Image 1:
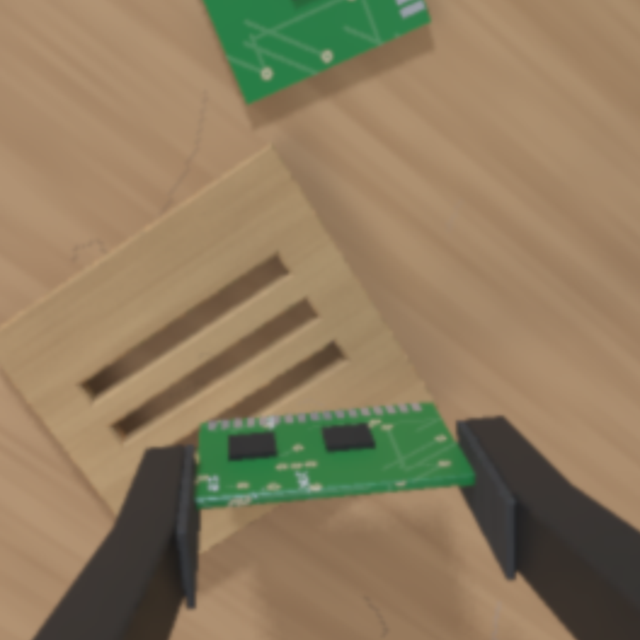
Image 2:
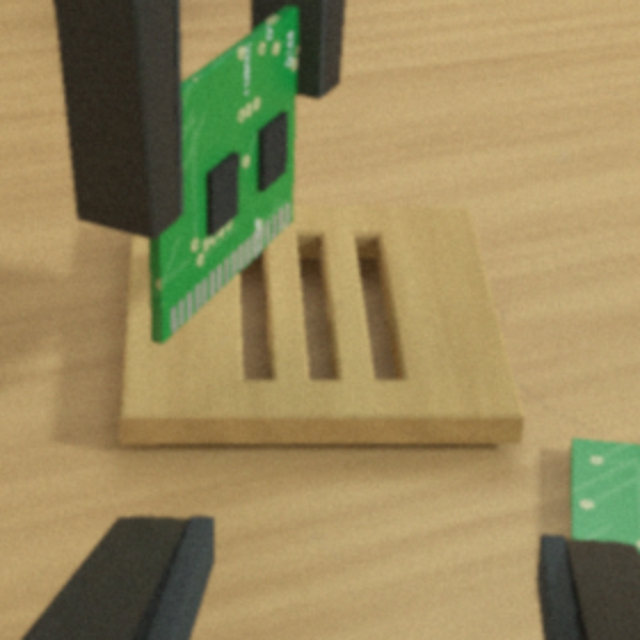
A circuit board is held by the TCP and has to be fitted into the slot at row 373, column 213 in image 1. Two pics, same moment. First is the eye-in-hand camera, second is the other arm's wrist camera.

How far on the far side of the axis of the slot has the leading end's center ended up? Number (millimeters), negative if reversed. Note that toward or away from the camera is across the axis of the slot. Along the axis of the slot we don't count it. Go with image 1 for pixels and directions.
6.7

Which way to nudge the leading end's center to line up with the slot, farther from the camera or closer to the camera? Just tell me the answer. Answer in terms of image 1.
closer

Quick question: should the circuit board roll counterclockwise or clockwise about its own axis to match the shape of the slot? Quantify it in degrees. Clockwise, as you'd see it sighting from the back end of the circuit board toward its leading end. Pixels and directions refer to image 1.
counterclockwise, 28 deg

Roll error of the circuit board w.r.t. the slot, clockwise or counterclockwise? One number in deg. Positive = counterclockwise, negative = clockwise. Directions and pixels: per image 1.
-28
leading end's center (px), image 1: (316, 416)
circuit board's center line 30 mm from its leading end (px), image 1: (334, 489)
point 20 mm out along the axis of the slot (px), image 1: (213, 409)
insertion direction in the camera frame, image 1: [-0.04, -0.32, 0.95]
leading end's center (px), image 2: (226, 279)
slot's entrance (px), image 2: (315, 300)
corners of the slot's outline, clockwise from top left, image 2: (296, 232), (321, 232), (338, 377), (309, 377)
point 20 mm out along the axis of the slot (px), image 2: (321, 172)
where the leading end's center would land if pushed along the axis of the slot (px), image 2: (226, 342)
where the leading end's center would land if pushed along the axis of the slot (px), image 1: (311, 397)
